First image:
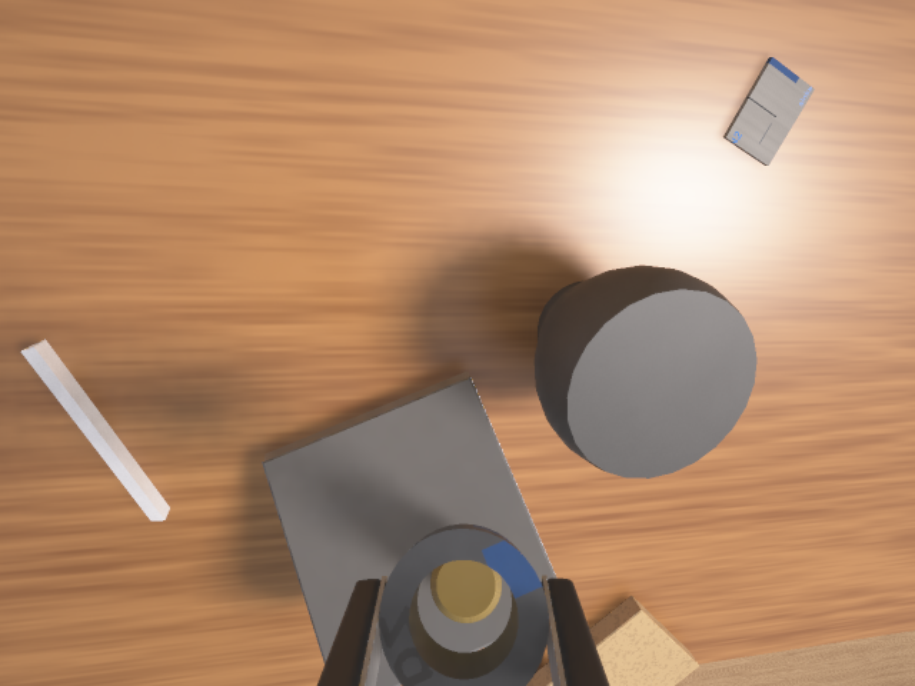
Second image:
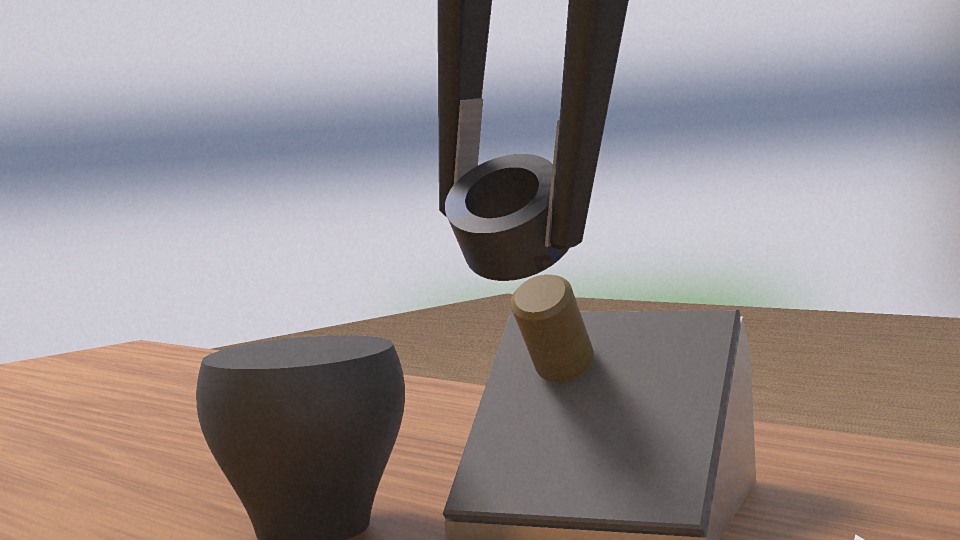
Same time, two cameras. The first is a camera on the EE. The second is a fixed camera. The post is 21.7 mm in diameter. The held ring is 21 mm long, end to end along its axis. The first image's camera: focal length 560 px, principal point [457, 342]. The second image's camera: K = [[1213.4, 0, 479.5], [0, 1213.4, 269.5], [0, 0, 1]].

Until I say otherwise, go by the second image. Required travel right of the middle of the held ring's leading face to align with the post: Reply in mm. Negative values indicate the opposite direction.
0

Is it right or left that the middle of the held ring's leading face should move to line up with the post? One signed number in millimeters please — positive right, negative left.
0
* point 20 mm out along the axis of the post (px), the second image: [523, 250]
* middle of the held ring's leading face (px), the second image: [520, 240]
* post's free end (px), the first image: [465, 585]

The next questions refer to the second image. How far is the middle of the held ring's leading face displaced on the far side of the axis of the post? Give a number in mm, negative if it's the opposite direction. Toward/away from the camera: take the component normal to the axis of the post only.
0
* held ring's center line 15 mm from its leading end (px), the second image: [507, 206]
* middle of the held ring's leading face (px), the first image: [464, 600]
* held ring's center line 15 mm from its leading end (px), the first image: [463, 612]
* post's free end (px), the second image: [539, 293]

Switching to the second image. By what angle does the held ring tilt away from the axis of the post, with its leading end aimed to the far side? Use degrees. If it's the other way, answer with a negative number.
-1
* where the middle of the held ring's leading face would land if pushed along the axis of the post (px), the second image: [539, 292]
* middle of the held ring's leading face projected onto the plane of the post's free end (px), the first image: [466, 585]

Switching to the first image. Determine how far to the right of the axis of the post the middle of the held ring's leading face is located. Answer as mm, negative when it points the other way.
0

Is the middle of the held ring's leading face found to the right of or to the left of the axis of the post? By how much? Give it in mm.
0 mm
